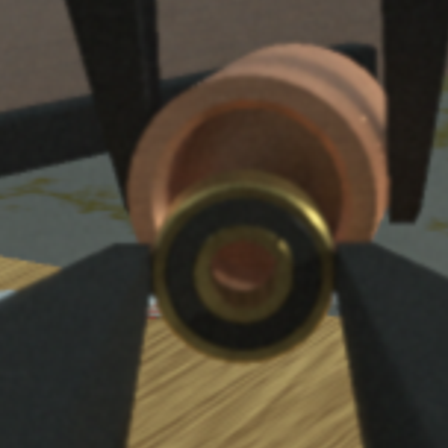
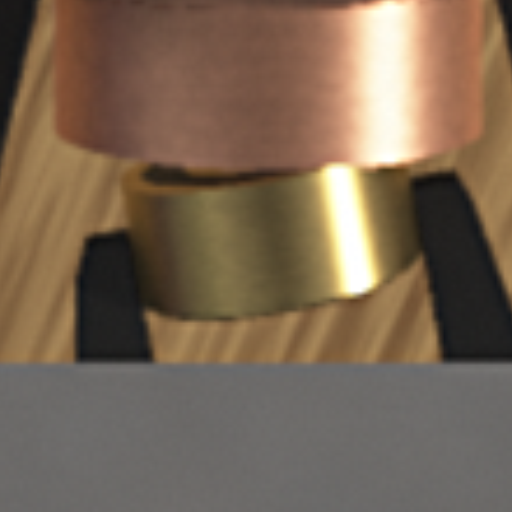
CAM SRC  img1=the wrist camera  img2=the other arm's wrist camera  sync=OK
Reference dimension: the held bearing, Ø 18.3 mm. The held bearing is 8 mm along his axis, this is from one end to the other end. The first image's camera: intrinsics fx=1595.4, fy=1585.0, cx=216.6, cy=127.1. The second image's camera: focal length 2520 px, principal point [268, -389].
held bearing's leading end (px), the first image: [243, 256]
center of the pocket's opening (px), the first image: [250, 199]
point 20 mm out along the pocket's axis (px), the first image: [214, 241]
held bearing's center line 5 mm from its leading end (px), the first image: [243, 268]
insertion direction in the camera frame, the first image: [0.19, -0.15, 0.97]
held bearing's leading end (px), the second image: [260, 153]
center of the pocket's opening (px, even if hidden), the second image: [268, 125]
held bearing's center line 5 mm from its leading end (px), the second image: [274, 231]
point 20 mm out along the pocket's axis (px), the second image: [268, 453]
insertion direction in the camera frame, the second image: [0.00, -1.00, 0.02]
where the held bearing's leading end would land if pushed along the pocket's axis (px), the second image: [260, 109]
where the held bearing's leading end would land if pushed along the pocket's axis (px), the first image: [247, 250]
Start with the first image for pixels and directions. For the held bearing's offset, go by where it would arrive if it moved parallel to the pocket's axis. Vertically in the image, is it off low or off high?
Low
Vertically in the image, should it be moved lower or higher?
Higher
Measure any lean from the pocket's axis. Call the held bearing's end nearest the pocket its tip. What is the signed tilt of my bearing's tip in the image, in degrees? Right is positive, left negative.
-10°
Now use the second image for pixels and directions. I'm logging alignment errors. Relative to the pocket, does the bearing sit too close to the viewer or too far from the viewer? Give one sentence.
It sits too far from the viewer.
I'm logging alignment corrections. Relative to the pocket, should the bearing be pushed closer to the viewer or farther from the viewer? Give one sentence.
It should be pushed closer to the viewer.
